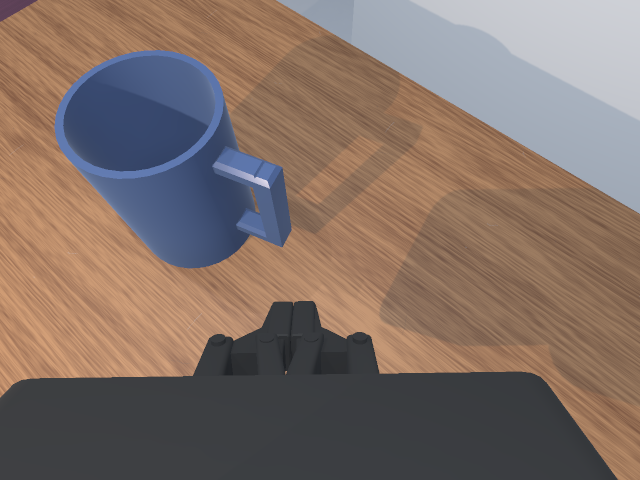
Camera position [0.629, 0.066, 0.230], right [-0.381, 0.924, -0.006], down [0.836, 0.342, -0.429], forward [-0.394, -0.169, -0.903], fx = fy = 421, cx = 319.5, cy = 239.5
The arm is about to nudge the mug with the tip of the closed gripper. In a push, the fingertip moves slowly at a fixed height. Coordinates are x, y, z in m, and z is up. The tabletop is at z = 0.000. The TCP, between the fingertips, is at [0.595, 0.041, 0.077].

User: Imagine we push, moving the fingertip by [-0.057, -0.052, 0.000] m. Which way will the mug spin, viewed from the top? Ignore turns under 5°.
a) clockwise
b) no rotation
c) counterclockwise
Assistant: c
